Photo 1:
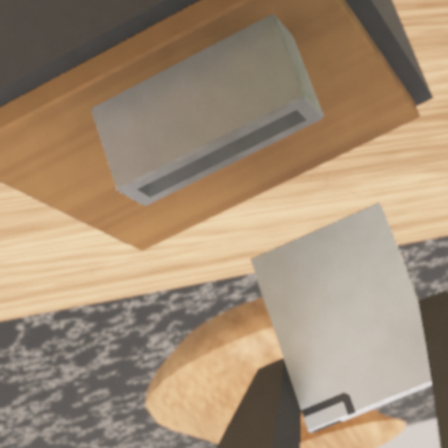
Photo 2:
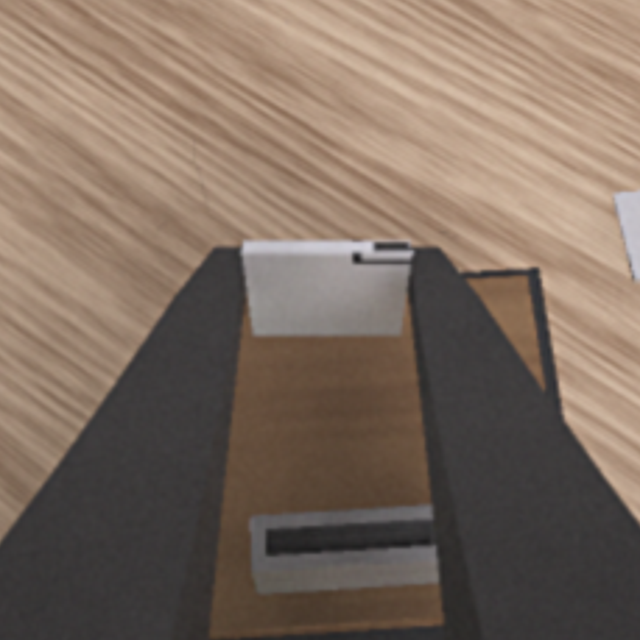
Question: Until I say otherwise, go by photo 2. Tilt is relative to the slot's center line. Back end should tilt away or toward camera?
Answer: away
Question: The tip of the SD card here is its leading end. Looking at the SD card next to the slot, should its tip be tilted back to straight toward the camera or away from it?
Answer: Its tip should be tilted back toward the camera.
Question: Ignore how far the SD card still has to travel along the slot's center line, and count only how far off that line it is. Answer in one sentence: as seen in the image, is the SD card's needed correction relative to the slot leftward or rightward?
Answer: Its needed correction is rightward.
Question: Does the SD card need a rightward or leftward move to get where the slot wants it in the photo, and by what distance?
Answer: Rightward, 4 mm
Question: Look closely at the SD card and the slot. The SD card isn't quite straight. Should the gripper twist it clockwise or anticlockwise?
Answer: anticlockwise
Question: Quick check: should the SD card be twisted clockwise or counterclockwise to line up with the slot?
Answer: counterclockwise
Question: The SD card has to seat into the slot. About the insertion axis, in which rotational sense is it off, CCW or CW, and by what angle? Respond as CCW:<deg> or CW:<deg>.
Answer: CW:4
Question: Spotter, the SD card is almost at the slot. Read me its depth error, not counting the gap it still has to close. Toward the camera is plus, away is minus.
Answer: -33 mm
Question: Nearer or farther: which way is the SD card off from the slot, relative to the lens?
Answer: Farther
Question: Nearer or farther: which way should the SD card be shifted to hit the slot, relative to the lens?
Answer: Nearer
